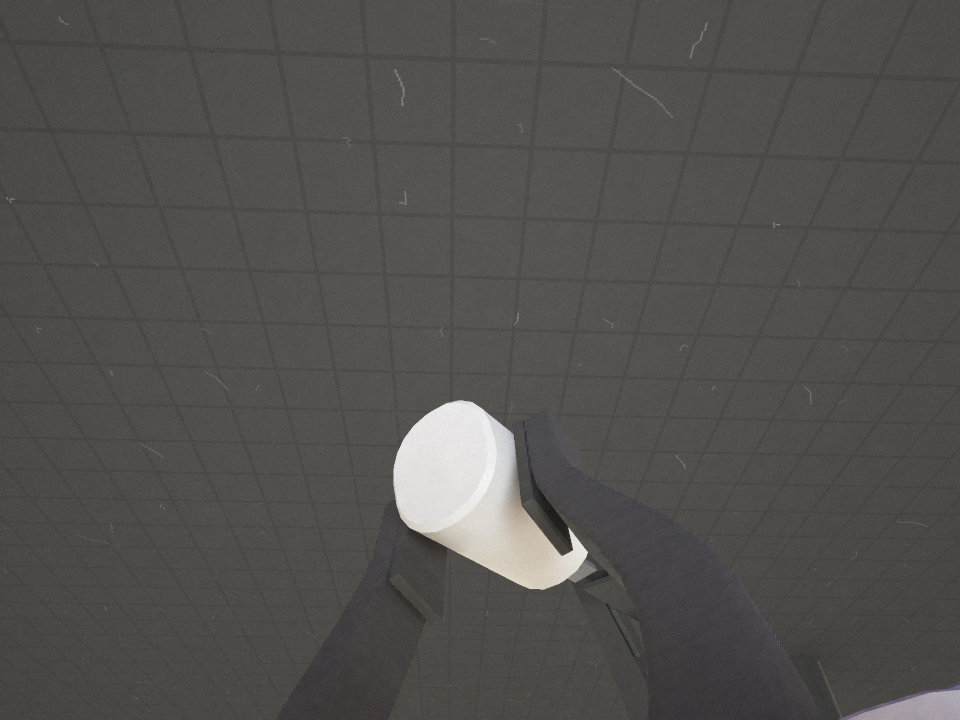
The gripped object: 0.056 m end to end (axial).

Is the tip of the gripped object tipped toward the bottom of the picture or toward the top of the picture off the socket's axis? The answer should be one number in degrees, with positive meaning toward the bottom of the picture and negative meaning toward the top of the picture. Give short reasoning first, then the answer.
Tip at (576, 551)
50 mm back along its center line: (456, 472)
If it were straight, that would be at (456, 472)
The difference has a component of 0.0 px toward the bottom of the picture
At about 5.16 px/mm, that's 0.0 / 5.16 = 0.0 mm
Its rear end leans asin(0.0 / 50) = 0° that way
Answer: 0
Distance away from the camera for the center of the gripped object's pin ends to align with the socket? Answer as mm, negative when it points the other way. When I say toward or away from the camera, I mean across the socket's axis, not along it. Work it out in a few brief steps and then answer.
Tip at (576, 551), socket at (590, 552)
Gap along the axis ≈ 9.0 mm
Pushed straight in, it lands at (592, 561)
Its miss has a component of 7.0 px nearer to the camera
Scale that way ≈ 3.44 px/mm
Offset = 7.0 / 3.44 = 2.0 mm
Answer: +2.0
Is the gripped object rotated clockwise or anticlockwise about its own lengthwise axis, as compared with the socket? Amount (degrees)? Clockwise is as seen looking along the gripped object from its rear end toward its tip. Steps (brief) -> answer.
Across its tip, its midline runs from (566, 557) to (586, 545)
Matched to the socket, that would run from (565, 555) to (587, 547)
So it's rolled about 10° anticlockwise
Answer: anticlockwise, 10°
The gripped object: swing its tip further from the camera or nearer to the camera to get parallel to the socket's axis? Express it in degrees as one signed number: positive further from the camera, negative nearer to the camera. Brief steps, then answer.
If it were straight, the gripped object would be seen about 33° from end-on
It's seen about 33° from end-on
Its rear end leans 33 - 33 = 0°
Answer: 0
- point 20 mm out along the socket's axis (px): (552, 526)
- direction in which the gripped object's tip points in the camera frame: [0.58, 0.52, 0.63]
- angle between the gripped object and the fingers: 67°
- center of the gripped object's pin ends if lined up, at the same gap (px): (574, 541)
